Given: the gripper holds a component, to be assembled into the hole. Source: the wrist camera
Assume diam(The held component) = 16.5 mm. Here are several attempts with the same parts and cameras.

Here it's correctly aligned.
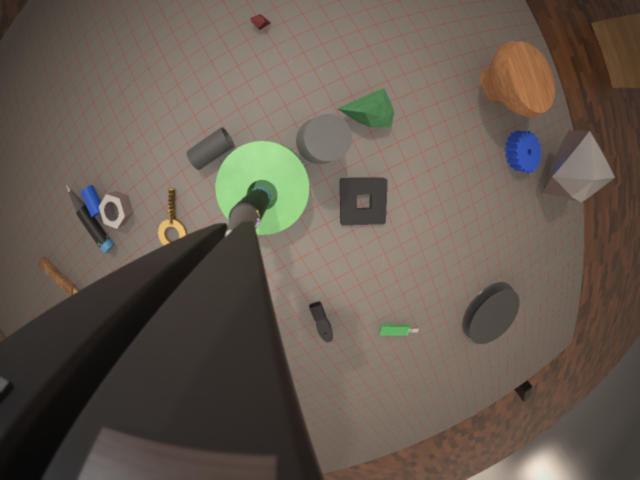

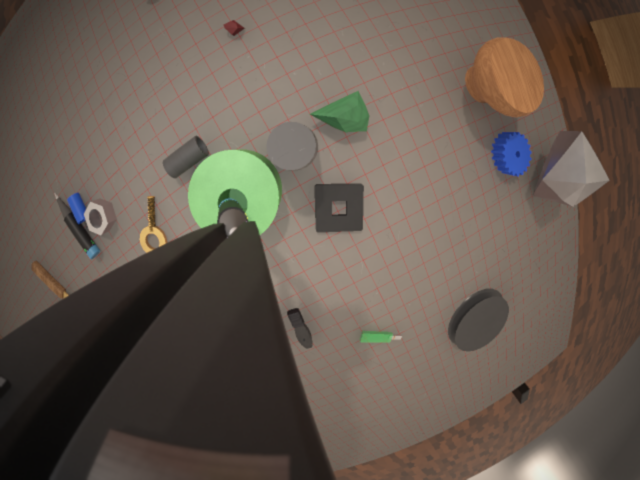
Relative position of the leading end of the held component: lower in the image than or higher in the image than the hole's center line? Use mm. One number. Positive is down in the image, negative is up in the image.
+2
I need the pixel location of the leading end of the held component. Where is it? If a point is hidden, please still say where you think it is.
(229, 209)
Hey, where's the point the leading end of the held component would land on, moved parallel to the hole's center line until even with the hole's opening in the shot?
(233, 206)

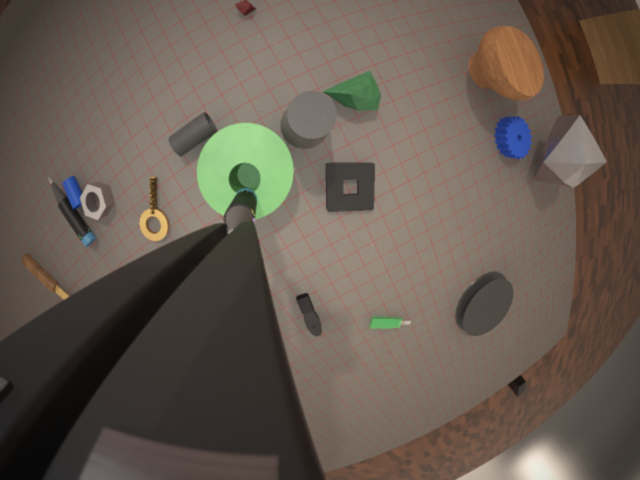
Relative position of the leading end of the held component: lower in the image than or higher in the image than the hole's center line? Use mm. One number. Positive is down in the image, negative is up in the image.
+15
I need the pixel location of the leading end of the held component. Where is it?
(246, 199)
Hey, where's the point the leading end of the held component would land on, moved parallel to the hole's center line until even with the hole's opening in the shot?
(246, 198)

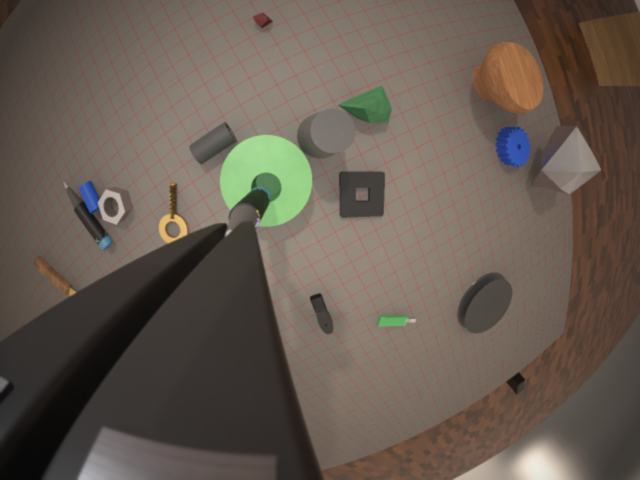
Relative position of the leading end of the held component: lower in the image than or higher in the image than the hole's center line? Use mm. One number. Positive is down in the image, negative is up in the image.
+5
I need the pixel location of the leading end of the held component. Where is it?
(260, 197)
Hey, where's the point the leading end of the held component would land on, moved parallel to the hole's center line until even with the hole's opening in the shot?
(262, 194)

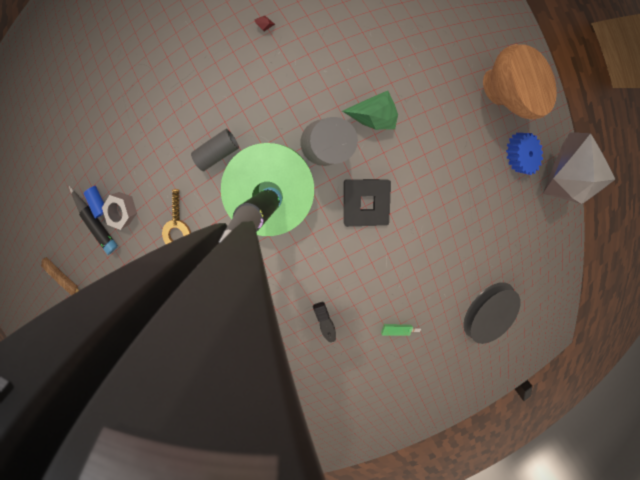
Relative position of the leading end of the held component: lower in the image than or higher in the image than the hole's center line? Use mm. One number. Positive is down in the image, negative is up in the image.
-1
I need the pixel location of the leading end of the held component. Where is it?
(270, 198)
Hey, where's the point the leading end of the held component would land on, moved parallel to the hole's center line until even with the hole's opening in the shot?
(272, 195)

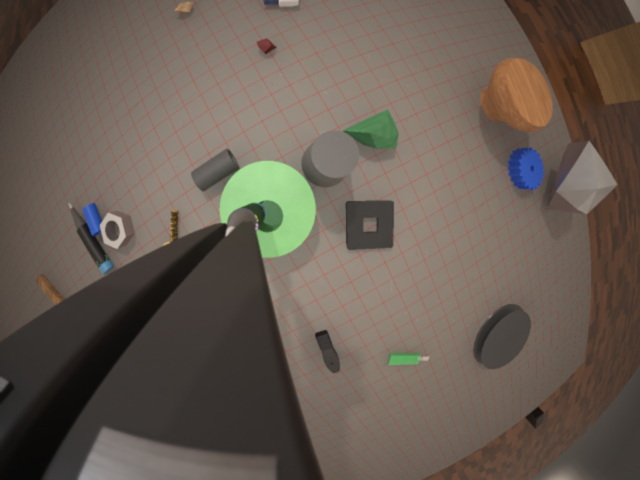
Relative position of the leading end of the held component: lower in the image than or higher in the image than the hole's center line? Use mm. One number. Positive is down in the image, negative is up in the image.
-3
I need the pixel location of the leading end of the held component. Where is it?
(255, 213)
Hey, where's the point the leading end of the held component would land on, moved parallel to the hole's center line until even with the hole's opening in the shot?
(255, 213)

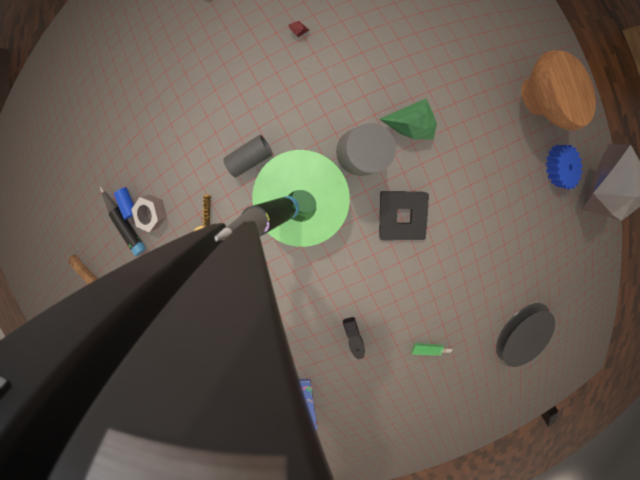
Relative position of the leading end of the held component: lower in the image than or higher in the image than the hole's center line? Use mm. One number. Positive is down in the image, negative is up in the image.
0
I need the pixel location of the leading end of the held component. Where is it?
(288, 207)
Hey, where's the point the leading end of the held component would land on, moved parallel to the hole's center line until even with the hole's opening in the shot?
(290, 205)

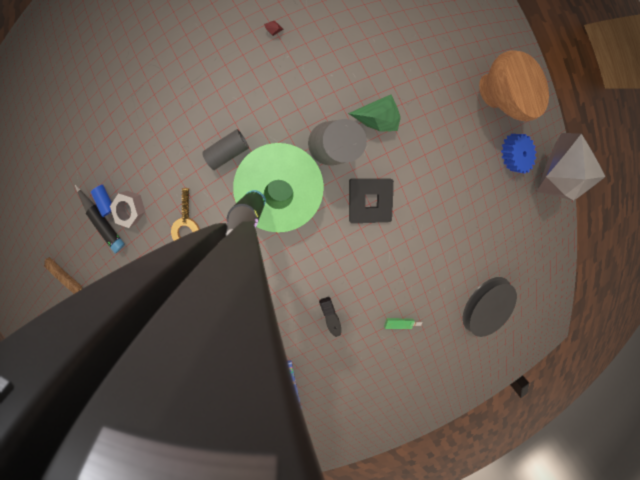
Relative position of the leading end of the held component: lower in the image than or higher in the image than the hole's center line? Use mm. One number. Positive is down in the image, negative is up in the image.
+1
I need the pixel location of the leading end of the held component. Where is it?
(254, 201)
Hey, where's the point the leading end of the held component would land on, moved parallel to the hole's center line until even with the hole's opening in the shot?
(258, 196)
